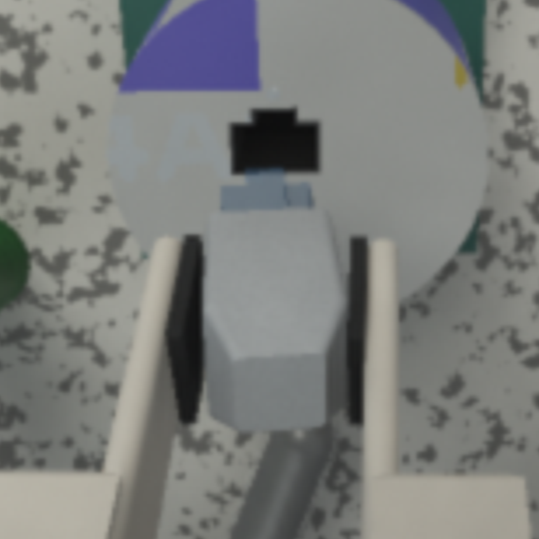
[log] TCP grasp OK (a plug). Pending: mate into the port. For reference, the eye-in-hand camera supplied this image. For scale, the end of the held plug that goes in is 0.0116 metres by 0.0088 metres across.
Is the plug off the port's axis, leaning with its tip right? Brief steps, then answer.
Tip at (265, 206)
30 mm back along its center line: (275, 329)
If it were straight, that would be at (246, 327)
The difference has a component of 29.3 px right
At about 9.33 px/mm, that's 29.3 / 9.33 = 3.1 mm
Its back end leans asin(3.1 / 30) = 6° that way, so its tip points left
Final answer: No
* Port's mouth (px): (275, 148)
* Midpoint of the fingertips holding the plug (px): (279, 280)
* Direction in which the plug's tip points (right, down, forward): [-0.14, -0.38, 0.91]
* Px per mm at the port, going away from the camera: 6.2
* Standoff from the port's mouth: 20.0 mm
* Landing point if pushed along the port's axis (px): (275, 147)
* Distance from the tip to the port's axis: 0.1 mm
